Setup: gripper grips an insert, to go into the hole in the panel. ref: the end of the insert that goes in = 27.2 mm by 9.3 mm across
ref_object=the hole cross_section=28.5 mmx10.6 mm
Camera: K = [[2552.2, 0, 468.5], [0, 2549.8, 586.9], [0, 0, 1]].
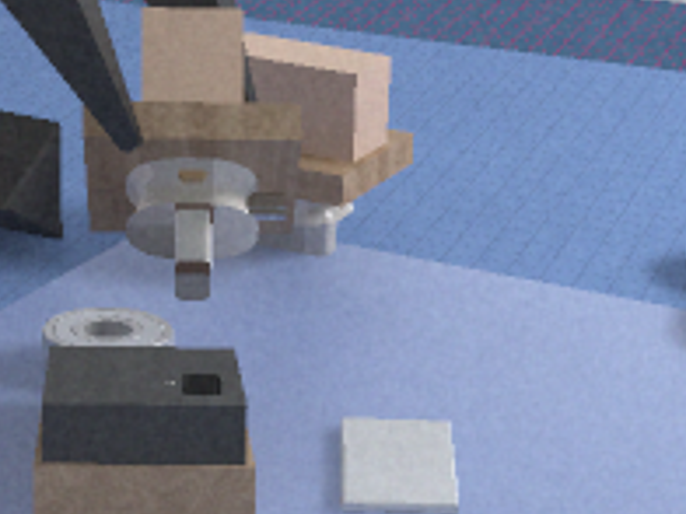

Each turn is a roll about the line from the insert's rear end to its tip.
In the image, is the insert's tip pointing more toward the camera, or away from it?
toward
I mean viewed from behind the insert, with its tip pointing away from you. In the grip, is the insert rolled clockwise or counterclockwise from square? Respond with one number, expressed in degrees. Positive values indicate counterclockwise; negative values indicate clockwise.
30
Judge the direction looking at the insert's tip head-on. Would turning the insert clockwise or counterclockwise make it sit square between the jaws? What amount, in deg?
counterclockwise, 30 degrees
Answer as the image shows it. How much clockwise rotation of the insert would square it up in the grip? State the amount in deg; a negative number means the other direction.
-30
